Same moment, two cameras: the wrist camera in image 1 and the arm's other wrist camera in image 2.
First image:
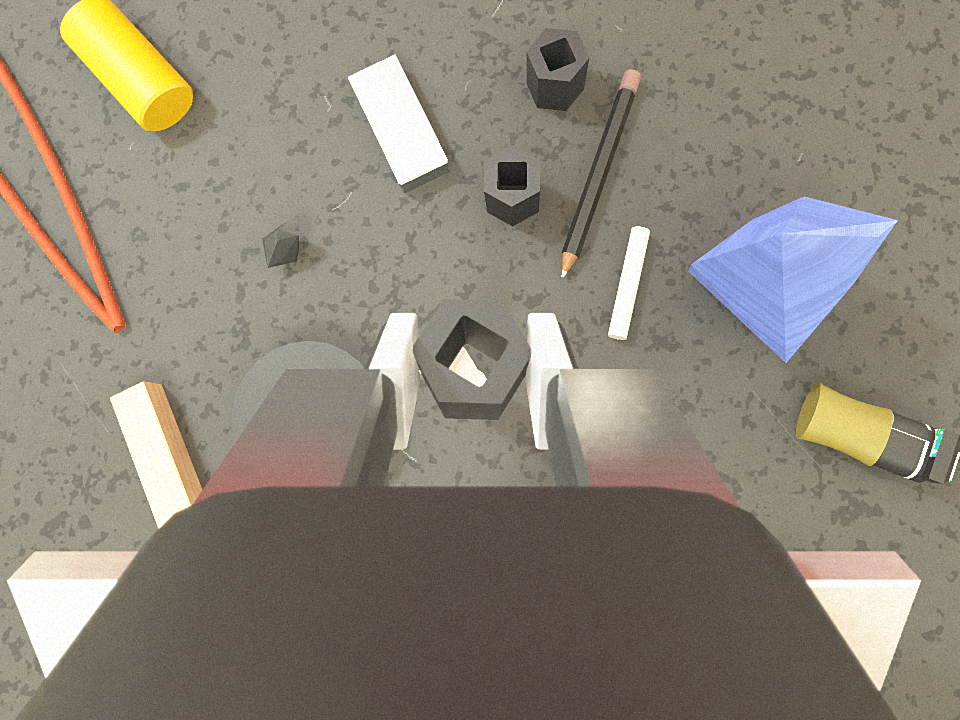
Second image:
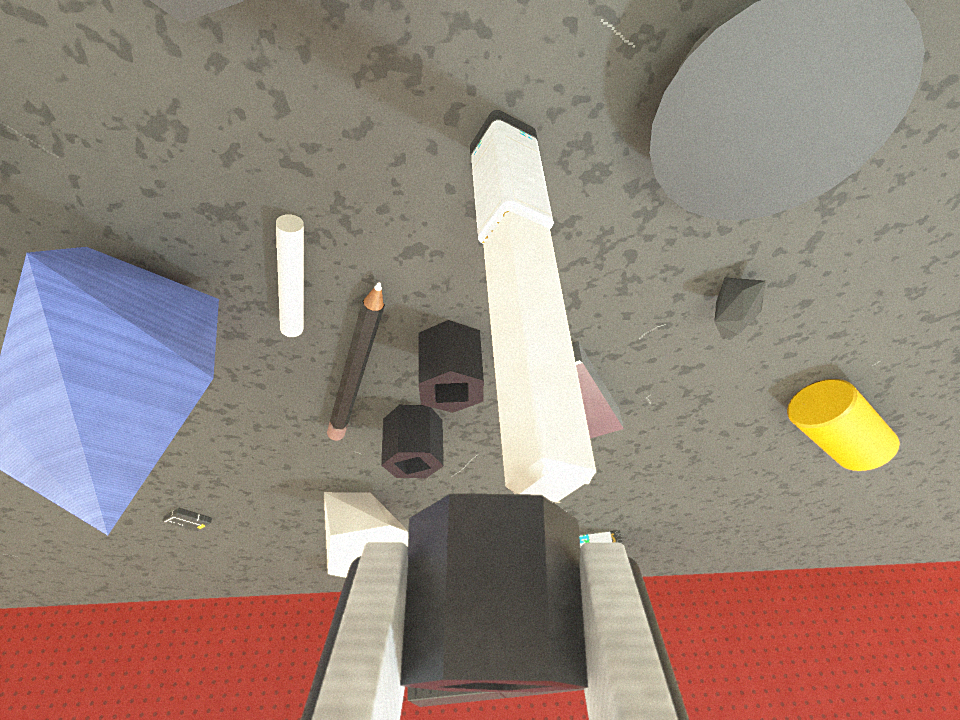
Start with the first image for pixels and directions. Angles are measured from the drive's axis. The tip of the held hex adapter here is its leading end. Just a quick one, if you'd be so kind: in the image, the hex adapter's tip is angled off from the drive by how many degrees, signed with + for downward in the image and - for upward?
+6°

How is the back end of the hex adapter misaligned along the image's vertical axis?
Tilted up

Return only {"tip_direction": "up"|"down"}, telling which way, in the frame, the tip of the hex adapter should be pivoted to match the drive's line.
{"tip_direction": "up"}

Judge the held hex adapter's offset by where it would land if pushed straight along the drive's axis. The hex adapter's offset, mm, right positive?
11.3 mm

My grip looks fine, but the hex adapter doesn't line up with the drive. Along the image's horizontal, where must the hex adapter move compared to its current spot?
To the left of it.

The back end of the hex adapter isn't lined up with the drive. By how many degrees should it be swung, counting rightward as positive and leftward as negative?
-4°

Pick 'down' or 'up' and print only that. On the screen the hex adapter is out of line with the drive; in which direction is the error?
down
